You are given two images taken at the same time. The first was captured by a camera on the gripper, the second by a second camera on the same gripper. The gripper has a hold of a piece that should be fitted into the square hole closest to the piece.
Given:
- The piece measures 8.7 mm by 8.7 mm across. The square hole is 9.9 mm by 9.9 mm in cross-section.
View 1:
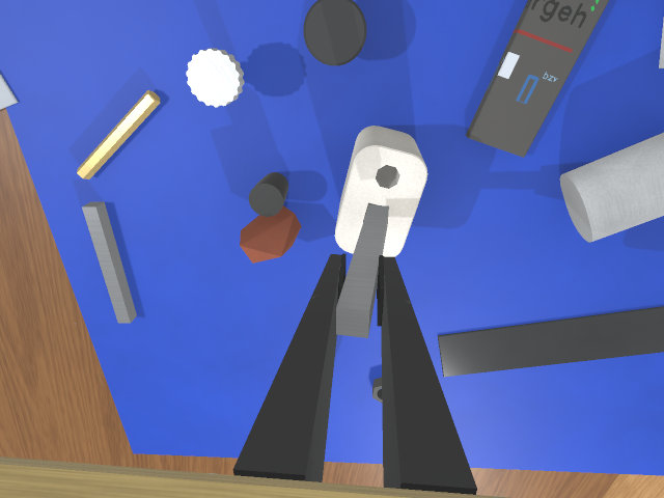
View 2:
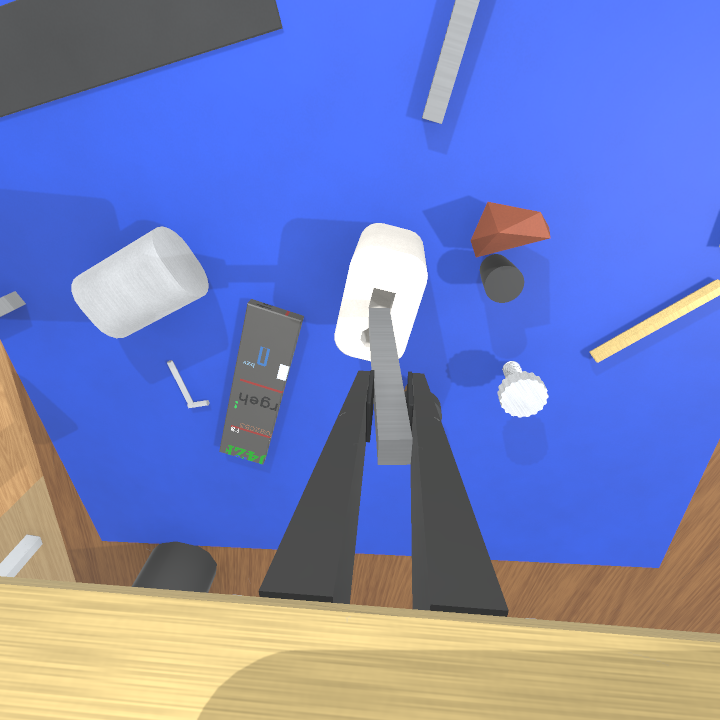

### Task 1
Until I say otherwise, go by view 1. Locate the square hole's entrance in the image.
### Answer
[375, 215]
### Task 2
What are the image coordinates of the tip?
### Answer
[378, 214]
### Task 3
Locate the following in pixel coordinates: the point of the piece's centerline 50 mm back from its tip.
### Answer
[365, 266]
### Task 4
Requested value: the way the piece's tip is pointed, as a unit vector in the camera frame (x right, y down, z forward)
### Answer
[0.17, -0.42, 0.89]
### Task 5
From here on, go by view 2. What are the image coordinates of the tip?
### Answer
[379, 317]
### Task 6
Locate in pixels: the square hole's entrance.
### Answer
[381, 300]
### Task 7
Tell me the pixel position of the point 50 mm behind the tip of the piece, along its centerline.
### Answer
[386, 383]
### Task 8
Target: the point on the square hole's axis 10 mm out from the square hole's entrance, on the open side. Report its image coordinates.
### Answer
[380, 309]
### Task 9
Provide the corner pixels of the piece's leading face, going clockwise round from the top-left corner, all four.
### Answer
[368, 308], [389, 308], [388, 326], [368, 326]
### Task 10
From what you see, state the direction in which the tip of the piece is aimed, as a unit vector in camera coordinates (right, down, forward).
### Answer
[-0.02, -0.52, 0.85]
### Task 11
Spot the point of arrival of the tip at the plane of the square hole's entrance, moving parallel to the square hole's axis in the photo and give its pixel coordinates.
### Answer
[380, 309]
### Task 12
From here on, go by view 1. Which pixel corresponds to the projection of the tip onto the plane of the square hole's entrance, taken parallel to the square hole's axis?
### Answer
[377, 207]
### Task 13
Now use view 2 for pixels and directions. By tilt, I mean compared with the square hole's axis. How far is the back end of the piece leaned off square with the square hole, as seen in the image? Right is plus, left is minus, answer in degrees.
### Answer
6.0°
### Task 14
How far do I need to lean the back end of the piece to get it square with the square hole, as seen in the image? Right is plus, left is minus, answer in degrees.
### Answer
-6.0°
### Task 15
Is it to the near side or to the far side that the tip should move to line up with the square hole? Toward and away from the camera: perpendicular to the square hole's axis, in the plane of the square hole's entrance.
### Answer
Near side
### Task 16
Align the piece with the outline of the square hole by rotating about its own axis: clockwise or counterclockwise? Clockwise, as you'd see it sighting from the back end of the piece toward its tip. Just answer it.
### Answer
Clockwise
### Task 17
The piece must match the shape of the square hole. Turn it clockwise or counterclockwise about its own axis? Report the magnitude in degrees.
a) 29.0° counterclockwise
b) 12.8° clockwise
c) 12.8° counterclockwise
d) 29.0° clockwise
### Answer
b
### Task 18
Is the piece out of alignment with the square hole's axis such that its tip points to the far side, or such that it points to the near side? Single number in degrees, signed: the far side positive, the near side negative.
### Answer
-1.0
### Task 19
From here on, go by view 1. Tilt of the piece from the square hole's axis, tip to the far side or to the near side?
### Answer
Far side
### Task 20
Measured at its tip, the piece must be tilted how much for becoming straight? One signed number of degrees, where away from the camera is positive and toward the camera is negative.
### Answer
-2.1°
